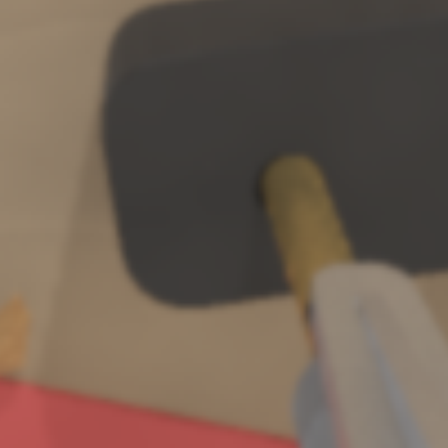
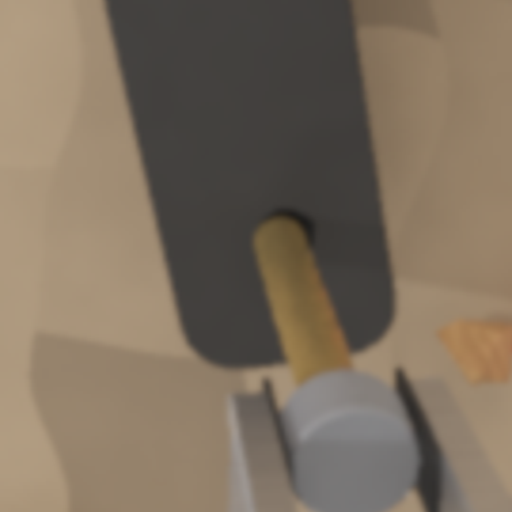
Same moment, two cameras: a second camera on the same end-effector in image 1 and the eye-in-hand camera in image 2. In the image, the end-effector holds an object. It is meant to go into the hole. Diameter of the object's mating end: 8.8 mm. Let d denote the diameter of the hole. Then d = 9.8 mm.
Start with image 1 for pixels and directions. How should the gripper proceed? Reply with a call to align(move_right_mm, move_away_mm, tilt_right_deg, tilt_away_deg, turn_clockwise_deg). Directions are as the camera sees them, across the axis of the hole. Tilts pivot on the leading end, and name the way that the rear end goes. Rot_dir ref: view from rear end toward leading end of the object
align(-0.5, 1.4, 0, -8, 0)
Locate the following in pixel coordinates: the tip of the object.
(291, 182)
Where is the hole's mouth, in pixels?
(289, 189)
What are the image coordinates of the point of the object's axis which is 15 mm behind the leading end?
(306, 226)
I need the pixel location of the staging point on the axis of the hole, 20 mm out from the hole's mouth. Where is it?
(303, 229)
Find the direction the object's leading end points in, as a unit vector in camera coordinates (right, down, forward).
[-0.07, -0.39, 0.92]
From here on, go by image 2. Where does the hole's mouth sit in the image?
(287, 236)
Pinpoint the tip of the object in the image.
(279, 241)
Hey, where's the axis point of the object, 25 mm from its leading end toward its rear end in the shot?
(300, 304)
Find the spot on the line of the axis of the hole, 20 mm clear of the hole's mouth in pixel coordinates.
(288, 291)
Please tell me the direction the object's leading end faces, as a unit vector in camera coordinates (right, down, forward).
[-0.07, -0.39, 0.92]
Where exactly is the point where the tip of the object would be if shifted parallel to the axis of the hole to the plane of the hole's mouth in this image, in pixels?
(279, 236)
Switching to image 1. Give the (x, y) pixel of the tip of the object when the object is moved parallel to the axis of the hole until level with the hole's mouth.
(289, 179)
